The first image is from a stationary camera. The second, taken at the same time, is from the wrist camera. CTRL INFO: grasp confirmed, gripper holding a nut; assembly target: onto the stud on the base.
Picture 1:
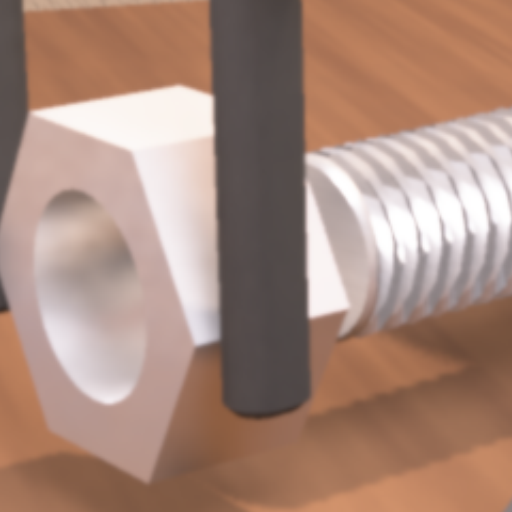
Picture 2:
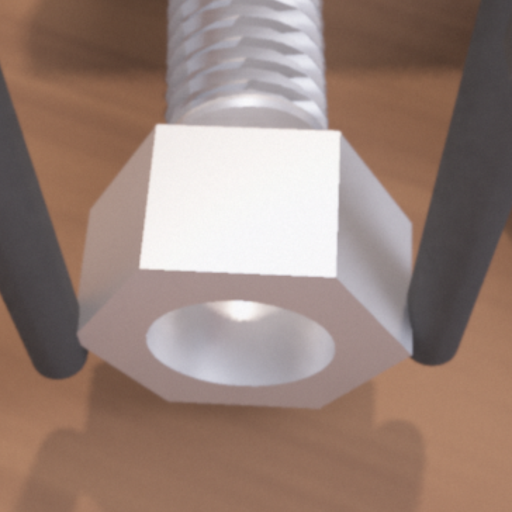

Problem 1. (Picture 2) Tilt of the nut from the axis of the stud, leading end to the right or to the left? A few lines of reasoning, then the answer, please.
Leading end at (249, 214)
20 mm back along its center line: (240, 344)
If it were straight, that would be at (252, 344)
The difference has a component of 11.3 px to the left
At about 7.67 px/mm, that's 11.3 / 7.67 = 1.5 mm
Its back end leans asin(1.5 / 20) = 4° that way, so its leading end points to the right
Answer: right
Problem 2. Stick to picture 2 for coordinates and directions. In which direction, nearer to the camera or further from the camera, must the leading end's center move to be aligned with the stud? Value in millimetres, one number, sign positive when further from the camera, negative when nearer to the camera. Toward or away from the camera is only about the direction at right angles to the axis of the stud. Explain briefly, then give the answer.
Picture 2: leading end at (249, 214), stud at (247, 155)
Picture 1: leading end at (240, 262), stud at (310, 251)
Let g be the gap along the axis, d the offset away from picture 2's camera, and s the offset to the right in picture 2
s ≈ 0.2 mm
In picture 2 it looks 8.0 mm out along the axis: 0.8 g + 0.6 d = 8.0
In picture 1 it looks -0.8 mm across the axis (down is positive): 0.93 d + 0.36 s = -0.8
Solving: g = 10.7 mm, d = -0.9 mm
Answer: 0.9
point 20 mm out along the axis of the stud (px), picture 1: (175, 285)
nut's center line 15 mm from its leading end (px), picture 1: (129, 287)
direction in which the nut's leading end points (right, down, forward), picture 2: [0.06, -0.91, 0.41]
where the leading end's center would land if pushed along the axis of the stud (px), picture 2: (248, 151)
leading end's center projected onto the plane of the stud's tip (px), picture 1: (311, 244)
